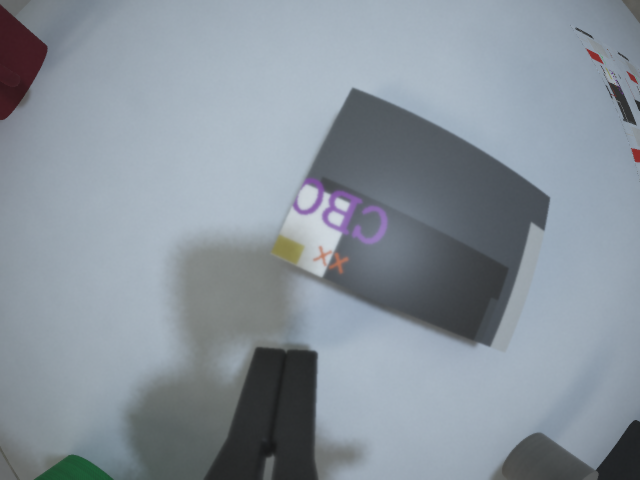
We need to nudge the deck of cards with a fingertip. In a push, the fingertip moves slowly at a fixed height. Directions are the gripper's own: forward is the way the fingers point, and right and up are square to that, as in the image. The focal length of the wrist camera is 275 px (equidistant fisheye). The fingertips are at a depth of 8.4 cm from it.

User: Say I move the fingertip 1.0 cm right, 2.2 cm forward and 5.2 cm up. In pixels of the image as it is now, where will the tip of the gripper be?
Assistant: (323, 188)

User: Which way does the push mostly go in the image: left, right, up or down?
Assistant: up

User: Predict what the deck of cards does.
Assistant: It slides, and turns clockwise by about 30° (seen from above).

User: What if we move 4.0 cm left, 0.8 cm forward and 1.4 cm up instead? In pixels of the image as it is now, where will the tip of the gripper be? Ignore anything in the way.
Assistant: (179, 300)

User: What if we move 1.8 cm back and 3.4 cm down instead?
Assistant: (285, 455)

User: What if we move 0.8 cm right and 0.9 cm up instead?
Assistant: (310, 340)
